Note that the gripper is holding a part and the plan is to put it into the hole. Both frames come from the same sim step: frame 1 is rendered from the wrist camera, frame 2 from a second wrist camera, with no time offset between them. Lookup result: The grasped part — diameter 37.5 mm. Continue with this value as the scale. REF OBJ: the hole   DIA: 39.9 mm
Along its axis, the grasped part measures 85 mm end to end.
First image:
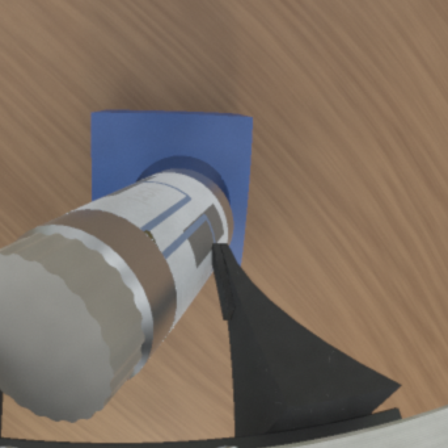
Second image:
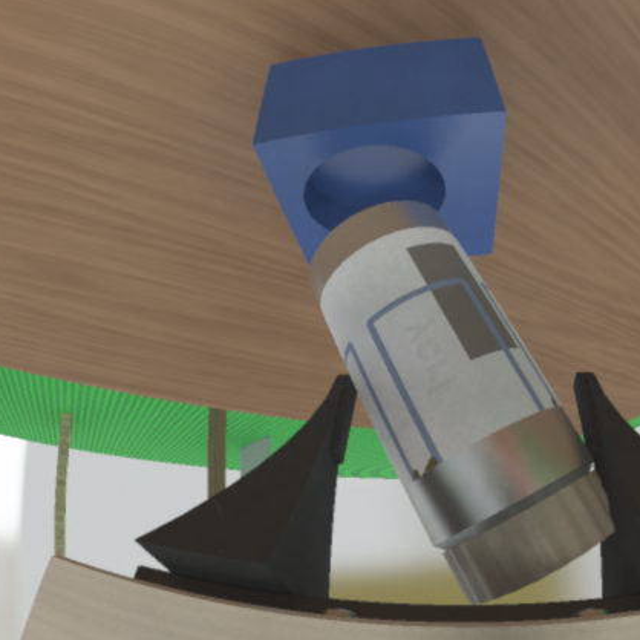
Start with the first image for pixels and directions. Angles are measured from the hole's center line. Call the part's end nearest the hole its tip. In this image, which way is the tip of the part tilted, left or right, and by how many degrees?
Right, 20 degrees
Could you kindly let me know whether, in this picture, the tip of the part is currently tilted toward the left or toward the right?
The tip is tilted toward the right.
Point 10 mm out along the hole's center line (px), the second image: [376, 225]
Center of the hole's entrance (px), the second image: [374, 197]
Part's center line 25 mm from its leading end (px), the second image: [417, 327]
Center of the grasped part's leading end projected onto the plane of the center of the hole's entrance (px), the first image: [181, 207]
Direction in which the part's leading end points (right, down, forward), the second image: [-0.45, -0.80, 0.40]
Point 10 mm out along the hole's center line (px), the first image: [180, 213]
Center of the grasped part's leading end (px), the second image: [375, 250]
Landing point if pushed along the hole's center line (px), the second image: [373, 196]
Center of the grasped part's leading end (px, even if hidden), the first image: [182, 220]
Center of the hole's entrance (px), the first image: [180, 206]
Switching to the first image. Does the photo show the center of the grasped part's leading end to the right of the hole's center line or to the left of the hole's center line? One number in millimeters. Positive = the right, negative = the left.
0
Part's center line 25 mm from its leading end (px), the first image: [155, 243]
